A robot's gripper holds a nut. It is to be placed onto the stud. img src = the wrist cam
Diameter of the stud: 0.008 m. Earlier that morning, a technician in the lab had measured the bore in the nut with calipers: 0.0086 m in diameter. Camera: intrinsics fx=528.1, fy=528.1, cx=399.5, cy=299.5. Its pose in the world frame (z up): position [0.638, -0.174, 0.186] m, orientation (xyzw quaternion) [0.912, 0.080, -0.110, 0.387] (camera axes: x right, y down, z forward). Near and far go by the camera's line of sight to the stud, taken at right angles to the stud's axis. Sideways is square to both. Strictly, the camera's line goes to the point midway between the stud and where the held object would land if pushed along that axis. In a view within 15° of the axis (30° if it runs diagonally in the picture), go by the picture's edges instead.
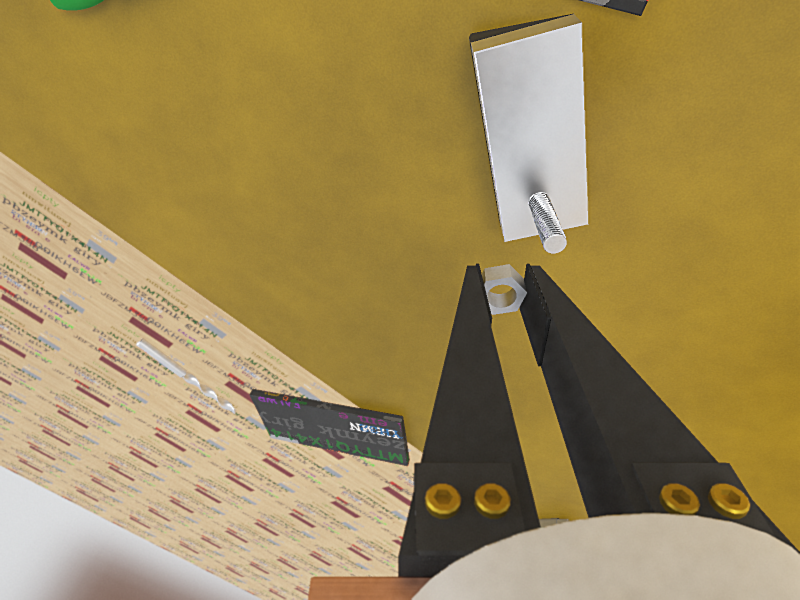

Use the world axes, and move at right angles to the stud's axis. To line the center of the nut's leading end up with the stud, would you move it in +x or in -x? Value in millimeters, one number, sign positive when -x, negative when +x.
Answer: -20.4
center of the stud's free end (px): (555, 244)
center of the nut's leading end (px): (499, 282)
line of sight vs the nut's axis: 36.7°
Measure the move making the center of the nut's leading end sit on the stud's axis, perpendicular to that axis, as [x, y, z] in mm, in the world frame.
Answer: [20.4, 1.4, -5.6]
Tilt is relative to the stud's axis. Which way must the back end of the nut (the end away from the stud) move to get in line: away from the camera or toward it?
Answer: Away from the camera
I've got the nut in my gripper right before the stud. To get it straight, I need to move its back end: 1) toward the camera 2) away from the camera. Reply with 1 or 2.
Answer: 2
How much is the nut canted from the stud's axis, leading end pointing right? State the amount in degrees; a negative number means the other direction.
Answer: 2.5
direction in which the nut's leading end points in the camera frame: [0.07, -0.62, 0.78]
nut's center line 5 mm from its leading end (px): (501, 292)
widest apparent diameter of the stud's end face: 24 px
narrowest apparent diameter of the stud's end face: 18 px
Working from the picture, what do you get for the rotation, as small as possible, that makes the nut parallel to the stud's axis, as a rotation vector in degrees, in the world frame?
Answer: [3, 4, -1]
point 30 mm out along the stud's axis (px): (578, 305)
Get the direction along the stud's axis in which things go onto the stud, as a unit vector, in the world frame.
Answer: [-0.26, -0.09, -0.96]
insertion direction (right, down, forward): [0.00, -0.66, 0.75]
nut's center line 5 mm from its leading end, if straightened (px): (502, 293)
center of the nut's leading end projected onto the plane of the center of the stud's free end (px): (491, 244)
